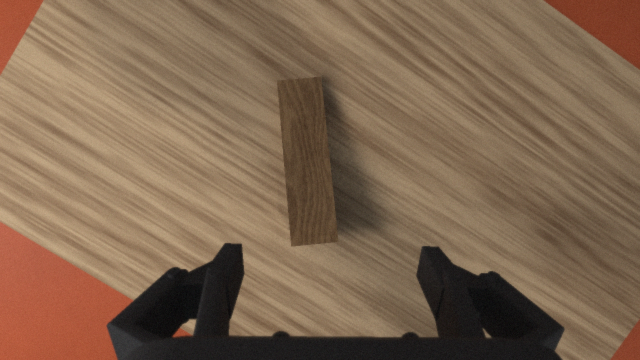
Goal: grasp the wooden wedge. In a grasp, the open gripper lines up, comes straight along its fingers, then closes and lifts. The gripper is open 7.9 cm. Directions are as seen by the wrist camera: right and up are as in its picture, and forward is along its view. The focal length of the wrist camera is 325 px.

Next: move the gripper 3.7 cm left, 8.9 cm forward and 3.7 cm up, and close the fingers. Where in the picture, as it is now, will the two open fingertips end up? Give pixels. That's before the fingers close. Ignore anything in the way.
[220, 178] and [330, 180]

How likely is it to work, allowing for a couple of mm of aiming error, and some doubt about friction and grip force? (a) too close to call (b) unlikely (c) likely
a
